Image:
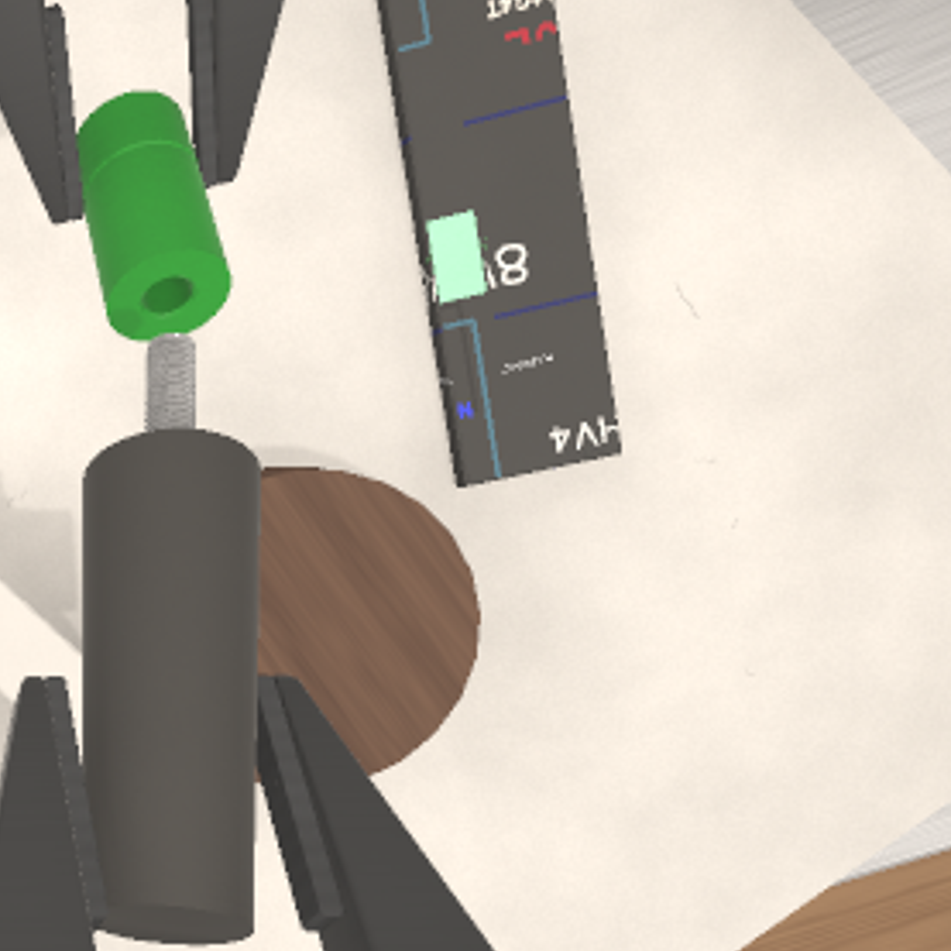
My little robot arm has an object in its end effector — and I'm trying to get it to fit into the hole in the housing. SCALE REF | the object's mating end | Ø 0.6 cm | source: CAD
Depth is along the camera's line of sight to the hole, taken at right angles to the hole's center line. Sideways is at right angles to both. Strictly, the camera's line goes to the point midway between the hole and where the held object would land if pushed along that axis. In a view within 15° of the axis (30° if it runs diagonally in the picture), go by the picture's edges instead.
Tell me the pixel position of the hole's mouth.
(168, 298)
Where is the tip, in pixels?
(170, 347)
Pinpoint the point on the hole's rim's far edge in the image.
(172, 314)
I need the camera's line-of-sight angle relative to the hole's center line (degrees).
46°
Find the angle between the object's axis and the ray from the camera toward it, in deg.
49°
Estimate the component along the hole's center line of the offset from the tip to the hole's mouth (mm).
13 mm
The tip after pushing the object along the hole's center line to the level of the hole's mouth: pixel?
(152, 276)
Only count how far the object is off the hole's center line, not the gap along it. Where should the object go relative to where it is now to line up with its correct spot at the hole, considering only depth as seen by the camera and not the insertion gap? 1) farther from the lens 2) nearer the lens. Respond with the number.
1
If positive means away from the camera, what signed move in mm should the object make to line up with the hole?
+5 mm
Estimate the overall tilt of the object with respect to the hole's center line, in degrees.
10°
